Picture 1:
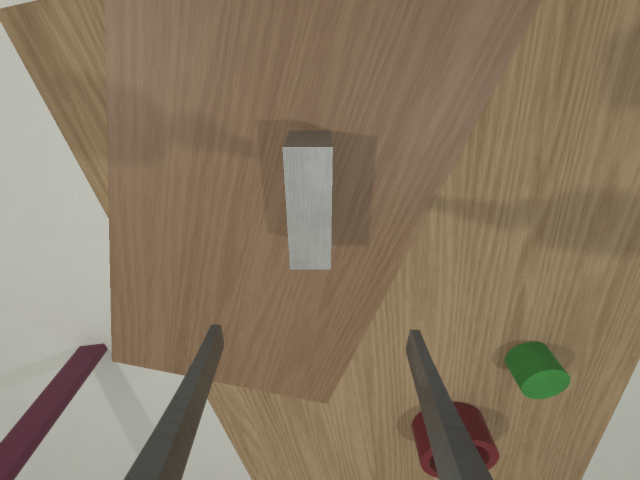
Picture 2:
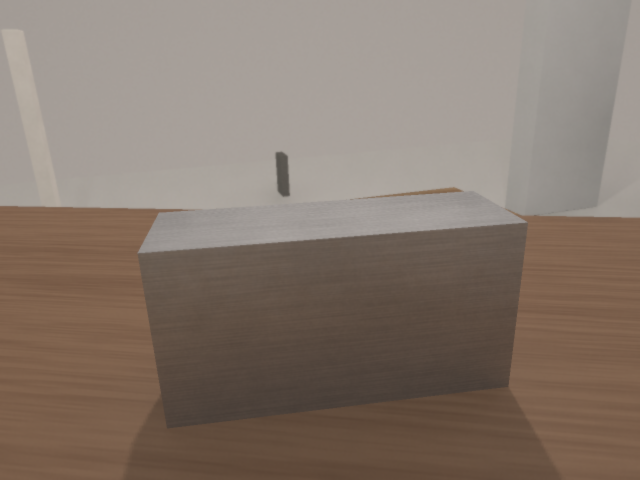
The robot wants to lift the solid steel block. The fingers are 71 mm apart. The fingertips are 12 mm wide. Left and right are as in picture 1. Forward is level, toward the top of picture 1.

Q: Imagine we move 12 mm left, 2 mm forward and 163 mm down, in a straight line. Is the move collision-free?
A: Yes
